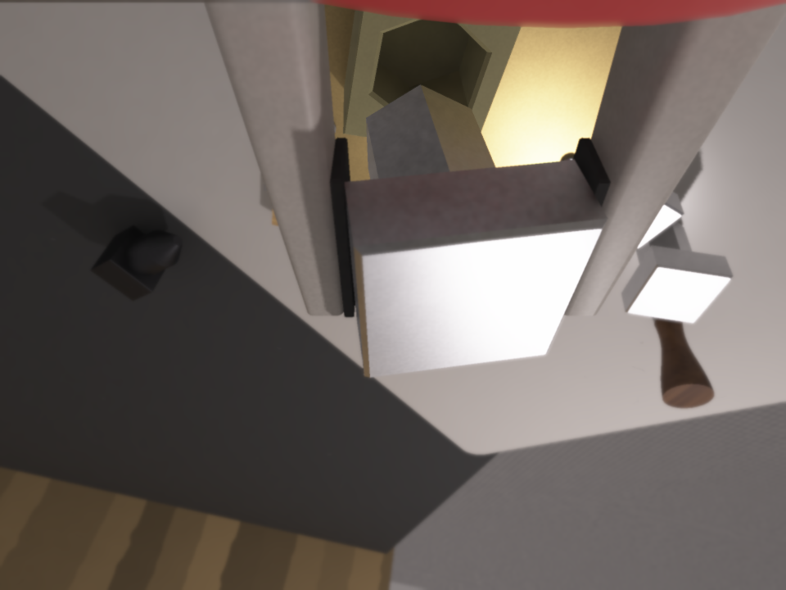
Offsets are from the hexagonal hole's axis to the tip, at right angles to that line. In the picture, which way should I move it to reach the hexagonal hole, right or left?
right

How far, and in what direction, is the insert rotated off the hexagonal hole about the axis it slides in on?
12 degrees counterclockwise

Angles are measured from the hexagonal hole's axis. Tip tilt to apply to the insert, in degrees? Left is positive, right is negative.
-6°

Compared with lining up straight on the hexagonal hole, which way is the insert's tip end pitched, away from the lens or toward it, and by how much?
Toward the lens, 3°
